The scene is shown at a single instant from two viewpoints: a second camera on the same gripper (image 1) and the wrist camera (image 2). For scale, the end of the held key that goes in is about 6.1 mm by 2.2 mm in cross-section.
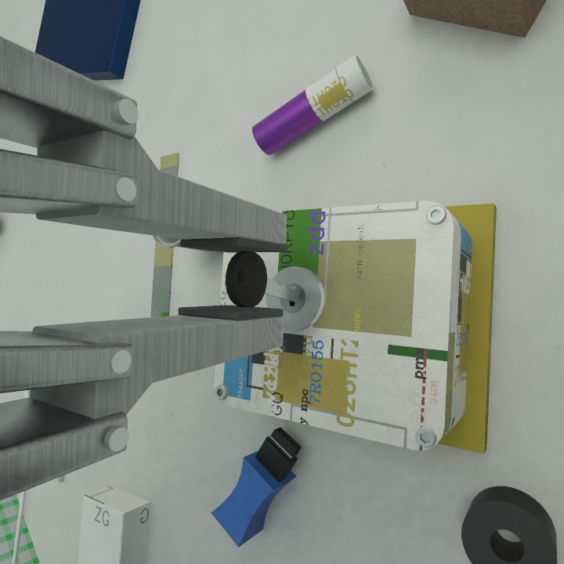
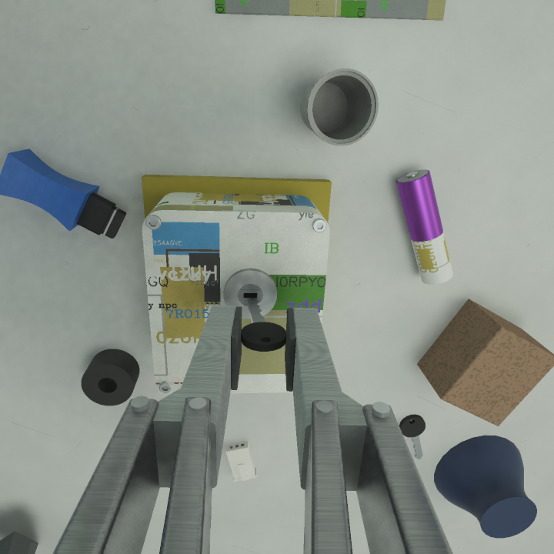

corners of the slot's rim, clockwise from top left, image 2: (243, 293), (257, 293), (257, 297), (243, 297)
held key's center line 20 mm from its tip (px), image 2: (259, 321)
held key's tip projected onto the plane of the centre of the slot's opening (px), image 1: (298, 295)
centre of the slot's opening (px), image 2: (250, 295)
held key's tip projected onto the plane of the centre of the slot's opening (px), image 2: (253, 300)
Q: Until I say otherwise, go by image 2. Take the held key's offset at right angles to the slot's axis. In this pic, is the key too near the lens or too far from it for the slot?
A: Too far
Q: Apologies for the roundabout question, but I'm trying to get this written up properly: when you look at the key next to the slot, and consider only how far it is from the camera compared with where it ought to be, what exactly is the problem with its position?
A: It's too far from the camera
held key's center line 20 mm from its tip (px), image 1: (269, 286)
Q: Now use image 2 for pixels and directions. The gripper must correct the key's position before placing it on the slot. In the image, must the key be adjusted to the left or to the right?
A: To the left
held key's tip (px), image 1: (297, 294)
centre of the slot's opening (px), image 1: (292, 298)
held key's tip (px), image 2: (253, 301)
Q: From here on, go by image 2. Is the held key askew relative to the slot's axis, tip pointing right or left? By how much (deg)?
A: 6 degrees left
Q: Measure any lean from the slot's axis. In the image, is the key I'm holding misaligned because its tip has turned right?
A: No
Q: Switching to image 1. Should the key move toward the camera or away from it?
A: away
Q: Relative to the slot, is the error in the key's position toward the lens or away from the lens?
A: Toward the lens
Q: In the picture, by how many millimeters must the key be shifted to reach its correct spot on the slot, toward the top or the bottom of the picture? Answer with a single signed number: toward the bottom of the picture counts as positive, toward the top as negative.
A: +1.5 mm
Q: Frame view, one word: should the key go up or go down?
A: down
